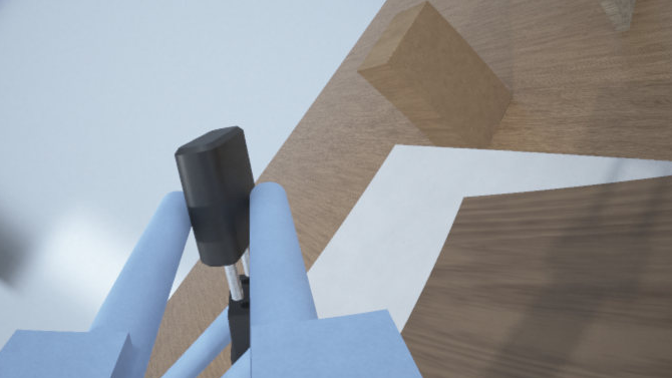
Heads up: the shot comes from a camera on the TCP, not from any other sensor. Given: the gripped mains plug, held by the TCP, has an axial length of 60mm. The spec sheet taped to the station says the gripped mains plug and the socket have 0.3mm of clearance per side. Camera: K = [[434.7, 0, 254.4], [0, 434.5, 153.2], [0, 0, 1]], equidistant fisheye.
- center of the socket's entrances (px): (246, 292)
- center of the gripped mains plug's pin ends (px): (244, 286)
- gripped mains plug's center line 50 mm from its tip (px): (216, 163)
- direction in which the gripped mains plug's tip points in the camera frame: [0.20, 0.96, 0.18]
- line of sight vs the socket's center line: 59°
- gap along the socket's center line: 7 mm
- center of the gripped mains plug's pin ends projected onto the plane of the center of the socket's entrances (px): (246, 300)
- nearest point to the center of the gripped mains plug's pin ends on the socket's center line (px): (245, 278)
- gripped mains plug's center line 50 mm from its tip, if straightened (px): (229, 163)

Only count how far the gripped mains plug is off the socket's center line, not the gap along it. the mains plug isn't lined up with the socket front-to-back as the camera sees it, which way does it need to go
back, away from the camera

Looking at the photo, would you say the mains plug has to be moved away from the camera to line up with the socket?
Yes

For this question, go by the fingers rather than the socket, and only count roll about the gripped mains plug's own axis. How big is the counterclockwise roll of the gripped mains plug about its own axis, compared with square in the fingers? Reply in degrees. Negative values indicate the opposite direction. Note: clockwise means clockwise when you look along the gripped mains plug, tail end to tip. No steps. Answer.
-14

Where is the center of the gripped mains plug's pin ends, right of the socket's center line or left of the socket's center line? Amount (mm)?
0 mm

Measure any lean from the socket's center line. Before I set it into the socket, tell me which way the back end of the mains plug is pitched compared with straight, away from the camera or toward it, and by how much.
Away from the camera by 3°

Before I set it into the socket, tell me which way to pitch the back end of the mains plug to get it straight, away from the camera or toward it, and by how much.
Toward the camera by 3°

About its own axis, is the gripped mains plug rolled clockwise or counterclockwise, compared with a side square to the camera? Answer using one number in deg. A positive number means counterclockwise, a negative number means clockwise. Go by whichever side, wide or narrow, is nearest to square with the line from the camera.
-21

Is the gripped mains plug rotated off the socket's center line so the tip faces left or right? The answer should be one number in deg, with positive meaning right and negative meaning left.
5

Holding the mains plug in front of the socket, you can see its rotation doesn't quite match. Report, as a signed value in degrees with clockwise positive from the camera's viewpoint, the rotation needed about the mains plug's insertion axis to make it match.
-14 degrees

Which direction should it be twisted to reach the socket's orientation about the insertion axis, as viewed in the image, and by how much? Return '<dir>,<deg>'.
counterclockwise,14
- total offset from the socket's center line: 6 mm
